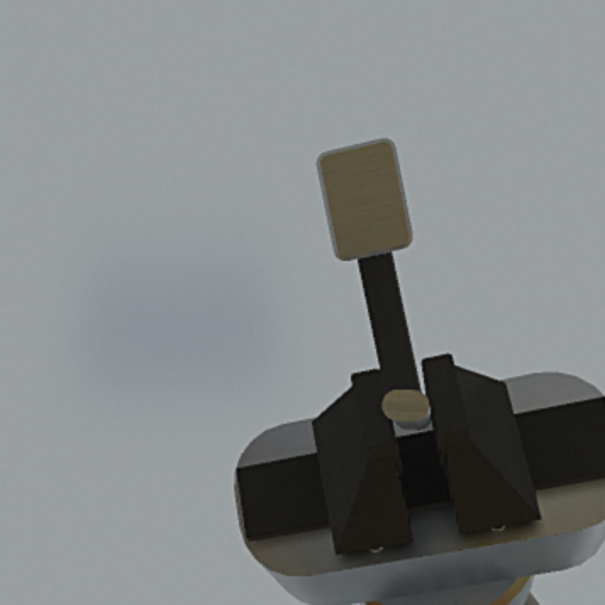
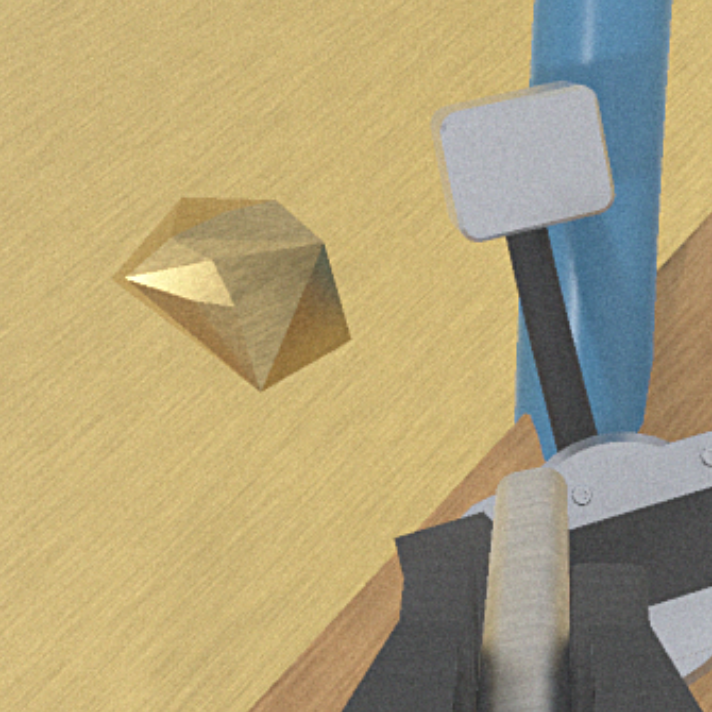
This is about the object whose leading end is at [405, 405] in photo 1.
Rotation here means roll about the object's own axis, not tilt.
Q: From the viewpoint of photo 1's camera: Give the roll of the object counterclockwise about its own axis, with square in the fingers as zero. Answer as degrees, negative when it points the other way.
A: -14.6
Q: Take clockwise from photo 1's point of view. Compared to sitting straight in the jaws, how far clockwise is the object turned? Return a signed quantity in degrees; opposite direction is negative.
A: 14.6
